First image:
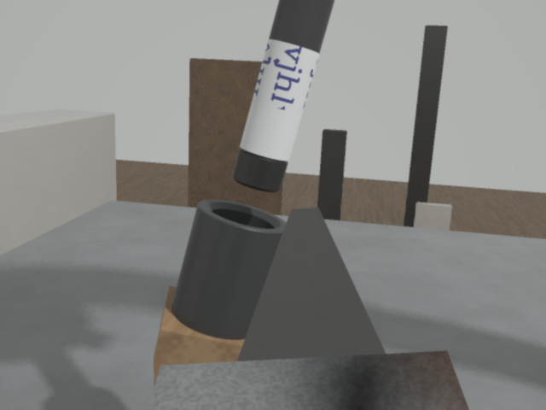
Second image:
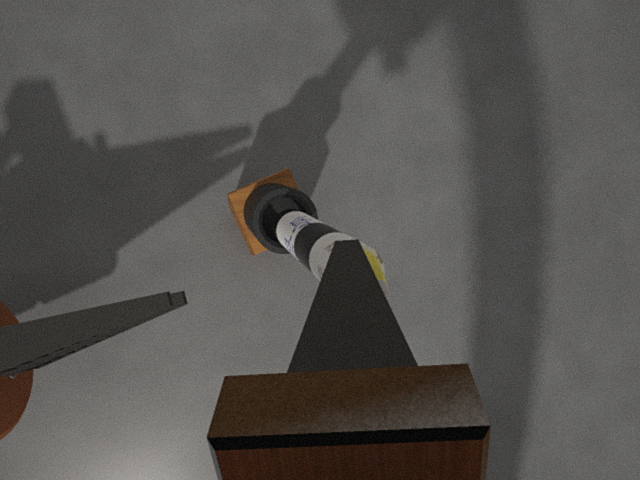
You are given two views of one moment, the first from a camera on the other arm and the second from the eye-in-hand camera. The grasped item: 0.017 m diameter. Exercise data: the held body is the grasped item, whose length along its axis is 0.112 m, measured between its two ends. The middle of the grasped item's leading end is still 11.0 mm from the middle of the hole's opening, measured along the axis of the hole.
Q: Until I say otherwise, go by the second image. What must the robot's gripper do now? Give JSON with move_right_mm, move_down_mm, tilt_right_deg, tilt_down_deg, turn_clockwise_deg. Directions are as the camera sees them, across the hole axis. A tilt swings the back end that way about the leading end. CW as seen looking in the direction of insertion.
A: {"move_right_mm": 0.0, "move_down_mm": -1.1, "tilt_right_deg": 0, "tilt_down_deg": 0, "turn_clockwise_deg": 0}
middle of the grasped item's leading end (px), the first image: (255, 185)
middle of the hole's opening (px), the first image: (244, 214)
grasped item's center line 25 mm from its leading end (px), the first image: (275, 112)
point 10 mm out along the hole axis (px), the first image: (251, 187)
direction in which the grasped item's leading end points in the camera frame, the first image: [-0.27, 0.94, 0.21]
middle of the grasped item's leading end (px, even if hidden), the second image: (290, 226)
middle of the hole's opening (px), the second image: (285, 221)
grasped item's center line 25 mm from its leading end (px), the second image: (302, 235)
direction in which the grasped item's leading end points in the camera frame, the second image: [-0.26, -0.17, 0.95]
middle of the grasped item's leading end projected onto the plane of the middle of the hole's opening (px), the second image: (285, 223)
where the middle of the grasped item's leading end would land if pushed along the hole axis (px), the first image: (247, 215)
